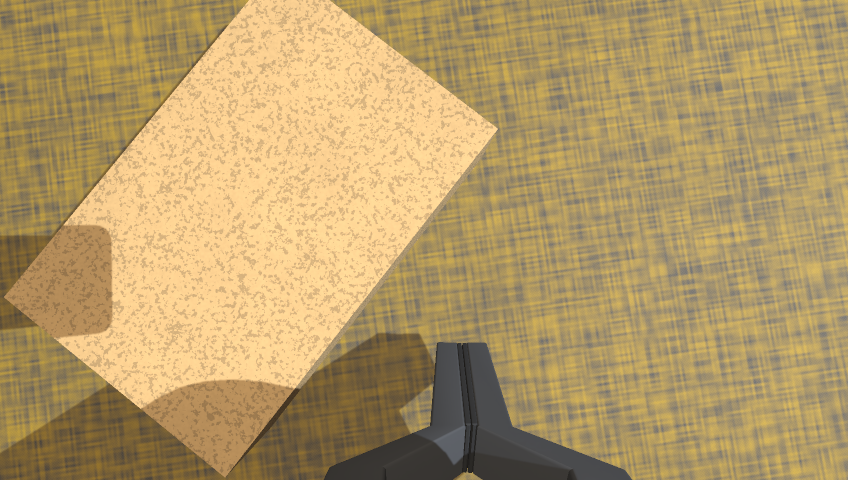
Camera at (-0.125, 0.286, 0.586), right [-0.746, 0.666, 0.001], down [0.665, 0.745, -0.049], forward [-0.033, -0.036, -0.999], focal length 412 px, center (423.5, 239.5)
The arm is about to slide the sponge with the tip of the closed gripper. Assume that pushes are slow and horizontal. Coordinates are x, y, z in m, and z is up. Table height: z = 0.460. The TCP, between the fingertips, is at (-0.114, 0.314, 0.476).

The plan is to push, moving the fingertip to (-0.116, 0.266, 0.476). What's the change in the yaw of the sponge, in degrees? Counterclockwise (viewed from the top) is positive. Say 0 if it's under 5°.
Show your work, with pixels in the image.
The push goes from (460, 365) to (345, 226).
In the image, it goes mostly up.
The center of mass is at (275, 218).
The push's line passes right of the center of mass.
Pushing up, right of the center of mass, turns it counterclockwise.
Answer: 15
